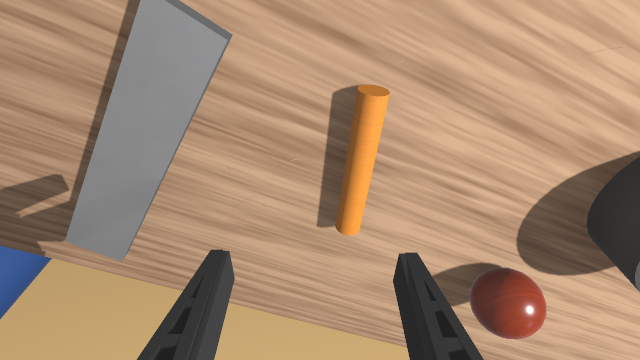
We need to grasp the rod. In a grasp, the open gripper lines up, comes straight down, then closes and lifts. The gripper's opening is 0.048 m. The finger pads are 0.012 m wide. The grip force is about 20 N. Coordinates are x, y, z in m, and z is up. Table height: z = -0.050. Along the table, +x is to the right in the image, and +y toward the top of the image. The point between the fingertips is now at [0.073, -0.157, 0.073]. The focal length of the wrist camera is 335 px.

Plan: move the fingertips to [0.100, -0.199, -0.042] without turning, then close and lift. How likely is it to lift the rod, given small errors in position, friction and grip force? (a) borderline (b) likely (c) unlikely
b

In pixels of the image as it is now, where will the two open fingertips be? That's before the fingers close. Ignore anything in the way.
[322, 168] and [396, 170]

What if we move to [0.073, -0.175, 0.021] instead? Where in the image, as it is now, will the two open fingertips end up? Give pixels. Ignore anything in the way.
[263, 201] and [369, 203]

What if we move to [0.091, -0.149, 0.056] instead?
[297, 205] and [445, 208]

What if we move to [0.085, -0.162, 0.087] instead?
[269, 317] and [446, 319]

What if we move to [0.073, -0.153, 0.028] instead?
[255, 169] and [376, 171]

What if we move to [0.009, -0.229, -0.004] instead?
[172, 244] and [251, 245]

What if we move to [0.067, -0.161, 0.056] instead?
[228, 233] and [367, 235]

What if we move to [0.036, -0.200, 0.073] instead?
[150, 342] and [281, 344]

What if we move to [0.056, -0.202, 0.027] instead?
[231, 251] and [330, 253]
